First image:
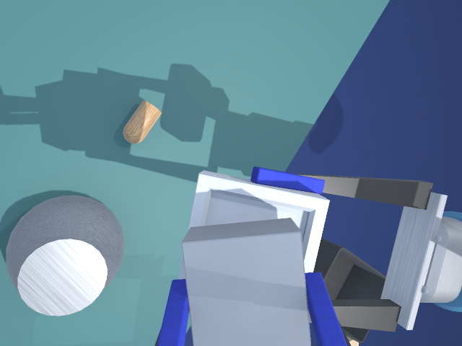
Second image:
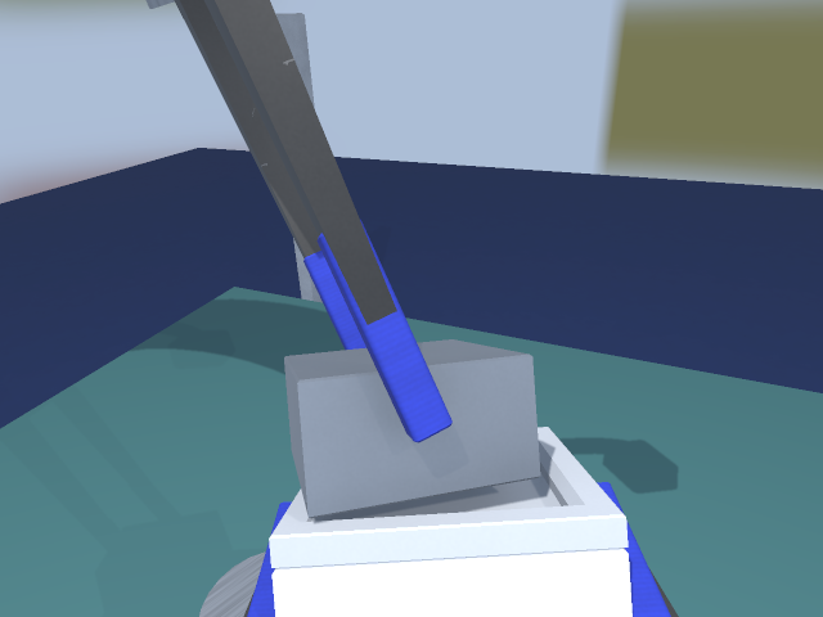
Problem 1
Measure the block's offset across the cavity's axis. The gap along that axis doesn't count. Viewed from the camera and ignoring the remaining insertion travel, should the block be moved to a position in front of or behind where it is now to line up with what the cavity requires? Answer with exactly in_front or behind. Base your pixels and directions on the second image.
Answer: in_front

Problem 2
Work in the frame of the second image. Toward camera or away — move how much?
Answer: 0.9 mm toward the camera.

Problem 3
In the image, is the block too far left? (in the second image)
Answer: Yes
